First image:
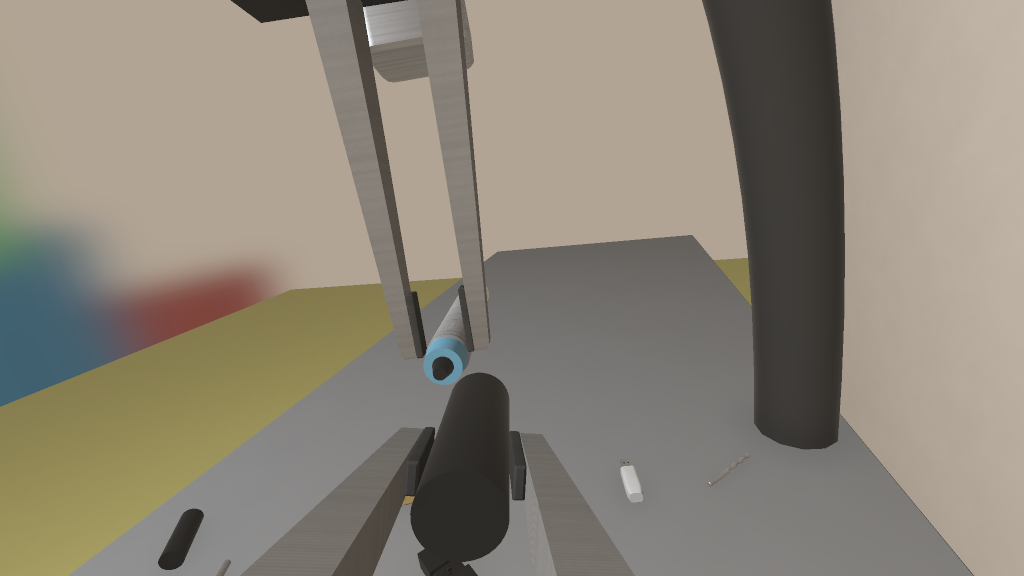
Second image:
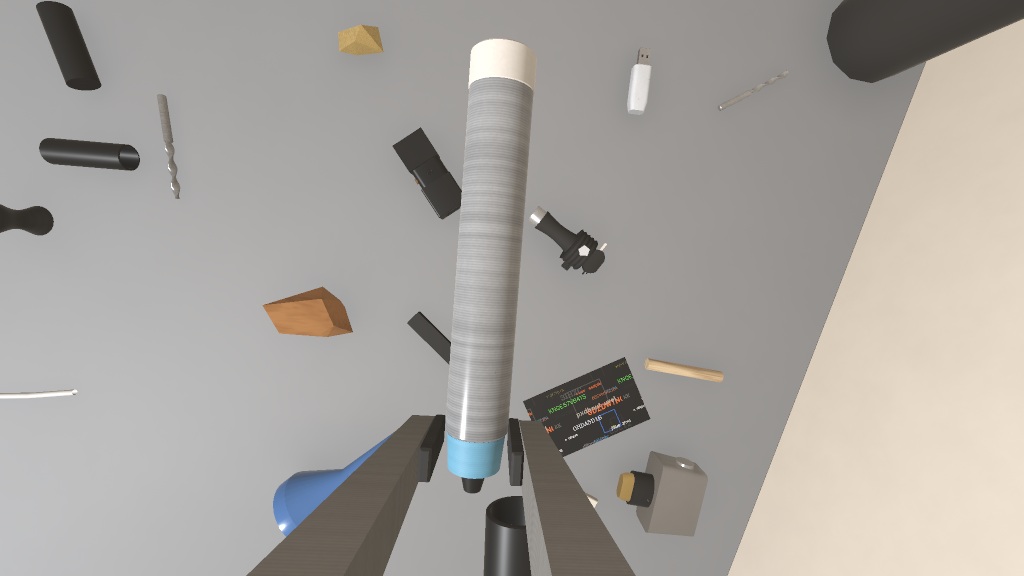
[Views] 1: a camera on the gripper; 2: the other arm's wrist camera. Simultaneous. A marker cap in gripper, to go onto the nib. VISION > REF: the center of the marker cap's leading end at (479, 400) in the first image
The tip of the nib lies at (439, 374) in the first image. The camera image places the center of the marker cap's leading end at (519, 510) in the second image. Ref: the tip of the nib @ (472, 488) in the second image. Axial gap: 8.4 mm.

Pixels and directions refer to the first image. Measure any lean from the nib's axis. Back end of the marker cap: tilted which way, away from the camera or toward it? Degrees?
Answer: Toward the camera, 5.3°
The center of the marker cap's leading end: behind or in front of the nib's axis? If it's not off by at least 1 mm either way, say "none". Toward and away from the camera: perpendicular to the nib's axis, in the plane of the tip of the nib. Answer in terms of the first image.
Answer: none
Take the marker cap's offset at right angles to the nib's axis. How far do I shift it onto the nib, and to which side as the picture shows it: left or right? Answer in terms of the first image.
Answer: 14.0 mm to the left
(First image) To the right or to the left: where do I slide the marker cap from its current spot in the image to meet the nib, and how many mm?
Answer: To the left, 14.0 mm
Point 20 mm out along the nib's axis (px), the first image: (425, 406)
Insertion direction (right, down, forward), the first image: [0.01, -0.22, 0.98]
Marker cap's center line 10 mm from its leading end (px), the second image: (517, 549)
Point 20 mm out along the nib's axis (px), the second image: (466, 568)
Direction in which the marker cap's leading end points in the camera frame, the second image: [0.03, -1.00, 0.05]
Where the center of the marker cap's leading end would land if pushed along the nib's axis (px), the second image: (521, 479)
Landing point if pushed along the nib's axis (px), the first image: (482, 387)
